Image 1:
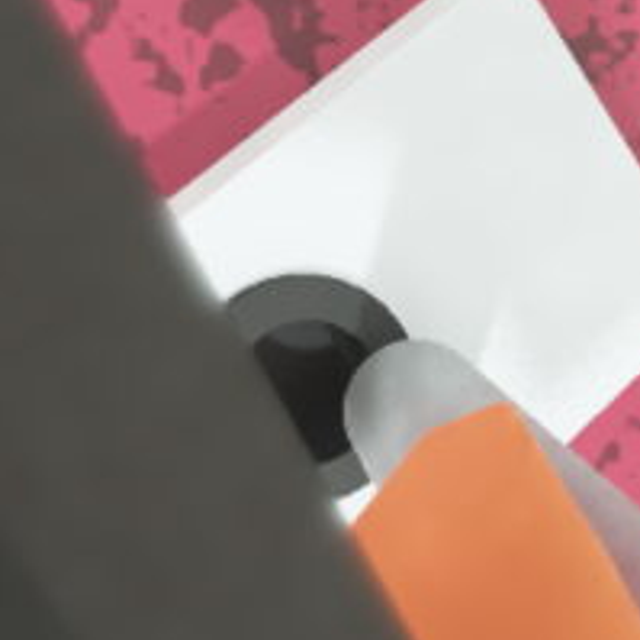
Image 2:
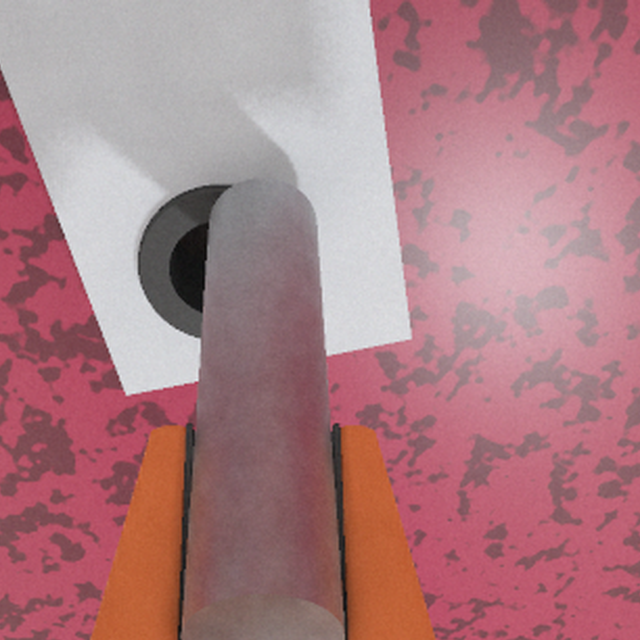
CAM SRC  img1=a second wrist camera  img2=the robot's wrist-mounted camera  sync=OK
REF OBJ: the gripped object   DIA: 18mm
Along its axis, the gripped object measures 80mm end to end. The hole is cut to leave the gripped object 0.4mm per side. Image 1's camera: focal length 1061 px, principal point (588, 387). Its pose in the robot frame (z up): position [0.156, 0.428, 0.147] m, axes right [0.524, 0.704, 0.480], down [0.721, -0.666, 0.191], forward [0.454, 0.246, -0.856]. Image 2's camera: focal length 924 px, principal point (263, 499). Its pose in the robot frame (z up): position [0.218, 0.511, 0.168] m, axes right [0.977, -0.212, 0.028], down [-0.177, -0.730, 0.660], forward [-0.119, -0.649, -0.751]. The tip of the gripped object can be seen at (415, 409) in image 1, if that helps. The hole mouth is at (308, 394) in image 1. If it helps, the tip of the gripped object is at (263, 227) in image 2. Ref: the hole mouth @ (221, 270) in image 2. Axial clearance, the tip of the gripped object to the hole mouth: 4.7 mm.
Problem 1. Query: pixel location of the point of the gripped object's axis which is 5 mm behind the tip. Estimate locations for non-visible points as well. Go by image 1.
(423, 419)
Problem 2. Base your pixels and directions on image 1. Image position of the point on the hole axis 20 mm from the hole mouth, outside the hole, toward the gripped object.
(354, 430)
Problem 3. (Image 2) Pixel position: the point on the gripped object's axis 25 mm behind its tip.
(263, 322)
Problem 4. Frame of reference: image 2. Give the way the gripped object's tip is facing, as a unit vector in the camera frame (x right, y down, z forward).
[0.00, -0.76, 0.65]
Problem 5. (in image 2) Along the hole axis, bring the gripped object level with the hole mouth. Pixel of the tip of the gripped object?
(262, 215)
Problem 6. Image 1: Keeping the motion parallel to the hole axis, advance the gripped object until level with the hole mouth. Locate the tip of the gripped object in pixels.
(403, 401)
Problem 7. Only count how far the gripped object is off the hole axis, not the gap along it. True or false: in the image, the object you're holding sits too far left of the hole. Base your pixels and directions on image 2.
False
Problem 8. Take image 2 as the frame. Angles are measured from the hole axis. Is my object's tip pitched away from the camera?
No.
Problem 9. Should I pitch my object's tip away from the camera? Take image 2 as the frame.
Yes.
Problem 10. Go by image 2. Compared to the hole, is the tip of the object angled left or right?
Right.
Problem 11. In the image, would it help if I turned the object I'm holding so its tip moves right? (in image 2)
No
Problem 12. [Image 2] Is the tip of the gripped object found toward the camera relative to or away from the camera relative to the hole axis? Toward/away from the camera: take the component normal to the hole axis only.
Toward
